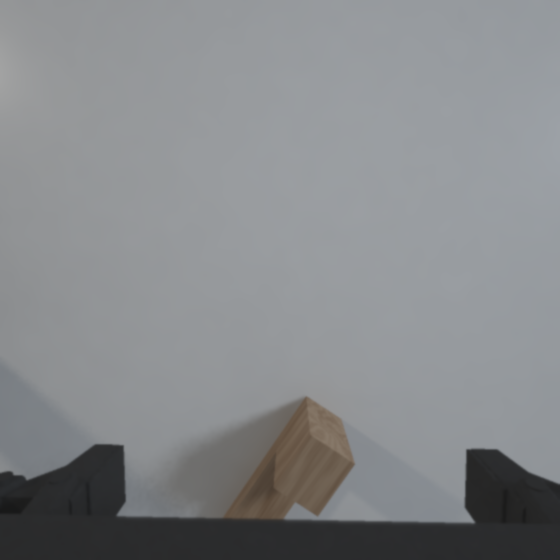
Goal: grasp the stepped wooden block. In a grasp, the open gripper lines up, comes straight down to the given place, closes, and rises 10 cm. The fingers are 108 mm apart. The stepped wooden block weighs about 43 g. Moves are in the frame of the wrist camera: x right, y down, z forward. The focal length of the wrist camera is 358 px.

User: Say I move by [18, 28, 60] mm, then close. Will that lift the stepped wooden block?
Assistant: No.
